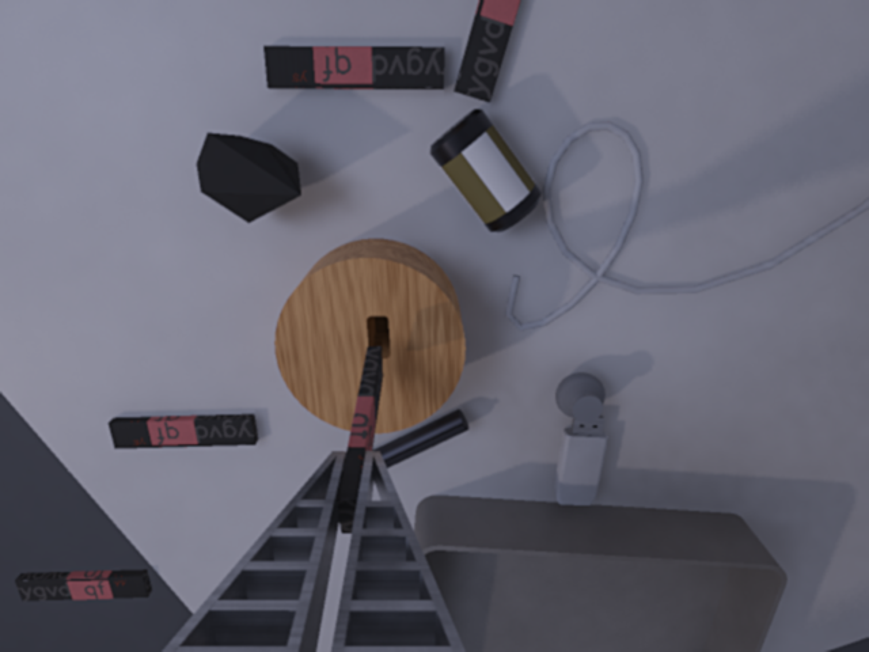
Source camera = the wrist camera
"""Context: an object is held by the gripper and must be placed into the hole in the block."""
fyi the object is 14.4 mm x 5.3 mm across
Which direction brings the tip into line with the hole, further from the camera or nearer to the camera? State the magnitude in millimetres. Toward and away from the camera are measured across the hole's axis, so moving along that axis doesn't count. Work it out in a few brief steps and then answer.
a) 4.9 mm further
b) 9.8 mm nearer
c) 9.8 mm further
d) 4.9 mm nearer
Tip at (375, 362), hole at (378, 337)
Gap along the axis ≈ 11.8 mm
Pushed straight in, it lands at (378, 349)
Its miss has a component of 11.9 px further from the camera
Scale that way ≈ 2.44 px/mm
Offset = 11.9 / 2.44 = 4.9 mm
Final answer: d

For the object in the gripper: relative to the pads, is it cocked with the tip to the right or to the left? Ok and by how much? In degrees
right, 2°

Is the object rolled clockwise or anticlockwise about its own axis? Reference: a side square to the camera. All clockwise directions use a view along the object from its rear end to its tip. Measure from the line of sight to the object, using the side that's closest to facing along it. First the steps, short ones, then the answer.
Across its tip, its midline runs from (368, 362) to (382, 362)
Square to the camera, that would run from (368, 360) to (382, 363)
So it's rolled about 10° anticlockwise
Final answer: anticlockwise

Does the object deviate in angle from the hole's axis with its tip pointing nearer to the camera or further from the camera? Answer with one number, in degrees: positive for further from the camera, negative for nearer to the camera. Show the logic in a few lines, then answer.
Tip at (375, 362)
50 mm back along its center line: (356, 469)
If it were straight, that would be at (359, 435)
The difference has a component of 36.7 px further from the camera
At about 3.04 px/mm, that's 36.7 / 3.04 = 12.1 mm
Its rear end leans asin(12.1 / 50) = 14° that way, so its tip points nearer to the camera
Final answer: -14
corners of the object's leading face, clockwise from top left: (367, 345), (382, 346), (383, 377), (368, 377)
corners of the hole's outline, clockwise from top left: (365, 316), (388, 315), (391, 358), (369, 359)
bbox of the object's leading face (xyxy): [367, 345, 383, 377]
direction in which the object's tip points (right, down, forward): [0.02, -0.56, 0.83]
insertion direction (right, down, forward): [-0.01, -0.35, 0.94]
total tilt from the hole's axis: 14°
